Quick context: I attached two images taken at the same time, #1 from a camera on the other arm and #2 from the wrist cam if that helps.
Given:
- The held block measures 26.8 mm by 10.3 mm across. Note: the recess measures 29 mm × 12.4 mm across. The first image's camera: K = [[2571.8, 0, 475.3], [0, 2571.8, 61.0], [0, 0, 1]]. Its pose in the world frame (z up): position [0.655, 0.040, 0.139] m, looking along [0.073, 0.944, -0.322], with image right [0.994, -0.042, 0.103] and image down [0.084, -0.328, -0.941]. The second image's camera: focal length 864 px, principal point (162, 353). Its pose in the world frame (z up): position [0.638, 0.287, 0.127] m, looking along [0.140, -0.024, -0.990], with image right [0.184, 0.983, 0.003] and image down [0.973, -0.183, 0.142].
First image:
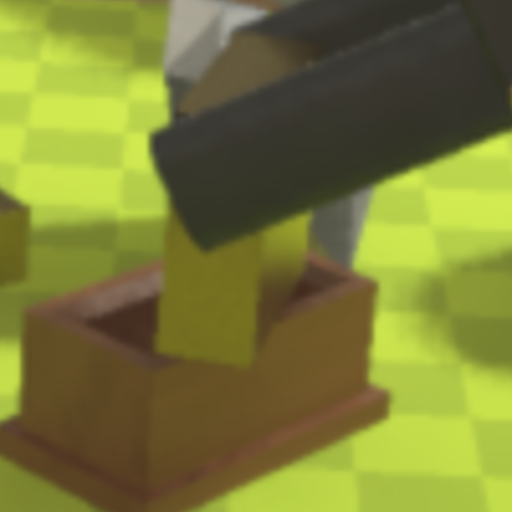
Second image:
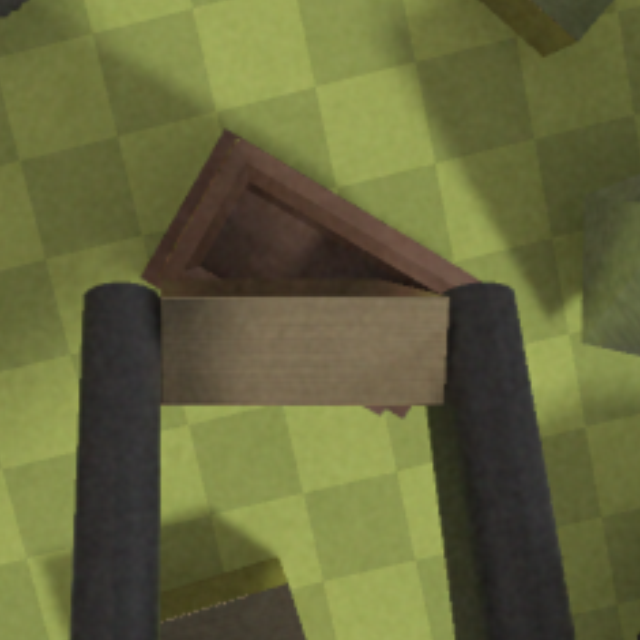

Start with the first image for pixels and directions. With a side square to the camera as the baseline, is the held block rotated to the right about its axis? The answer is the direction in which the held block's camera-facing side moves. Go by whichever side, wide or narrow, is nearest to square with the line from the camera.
No

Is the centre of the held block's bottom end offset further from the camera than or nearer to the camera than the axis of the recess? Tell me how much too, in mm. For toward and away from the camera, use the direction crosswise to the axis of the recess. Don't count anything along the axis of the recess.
8 mm nearer

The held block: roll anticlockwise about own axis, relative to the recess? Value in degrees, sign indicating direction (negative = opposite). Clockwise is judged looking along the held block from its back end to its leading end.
+30

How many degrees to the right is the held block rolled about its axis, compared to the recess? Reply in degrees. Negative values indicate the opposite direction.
+30
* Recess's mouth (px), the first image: (206, 294)
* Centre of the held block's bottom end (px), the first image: (233, 309)
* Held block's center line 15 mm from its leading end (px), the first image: (244, 182)
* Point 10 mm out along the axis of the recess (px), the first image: (212, 212)
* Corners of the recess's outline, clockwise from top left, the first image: (73, 310), (253, 245), (332, 279), (154, 349)
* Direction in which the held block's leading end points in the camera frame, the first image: [-0.11, 0.94, 0.33]
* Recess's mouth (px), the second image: (323, 281)
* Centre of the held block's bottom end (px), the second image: (268, 319)
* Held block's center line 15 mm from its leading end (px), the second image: (285, 335)
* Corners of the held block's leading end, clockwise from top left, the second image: (161, 278), (377, 278), (374, 360), (161, 360)
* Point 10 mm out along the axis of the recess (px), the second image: (339, 286)
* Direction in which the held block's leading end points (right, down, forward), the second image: [0.00, -0.15, 0.99]
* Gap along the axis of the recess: 2 mm
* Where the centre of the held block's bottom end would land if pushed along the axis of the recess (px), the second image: (266, 318)
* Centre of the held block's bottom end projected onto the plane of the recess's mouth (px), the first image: (231, 326)
